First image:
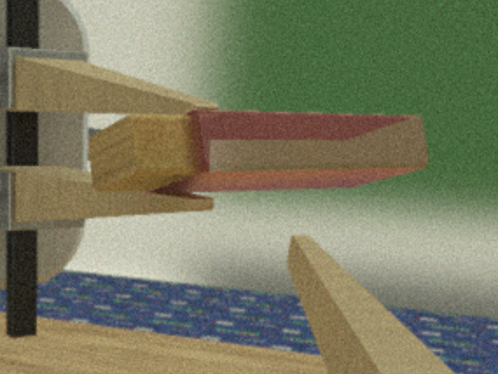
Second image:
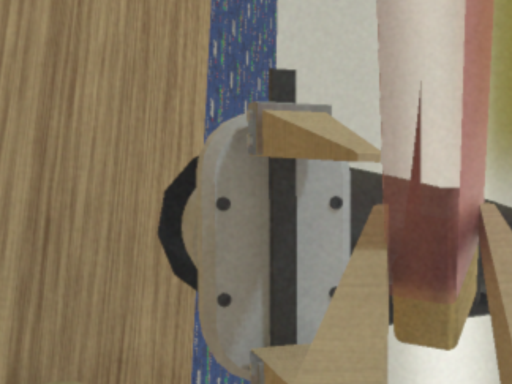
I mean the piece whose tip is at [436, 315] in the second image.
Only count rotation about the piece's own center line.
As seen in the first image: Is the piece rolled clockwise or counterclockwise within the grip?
Counterclockwise
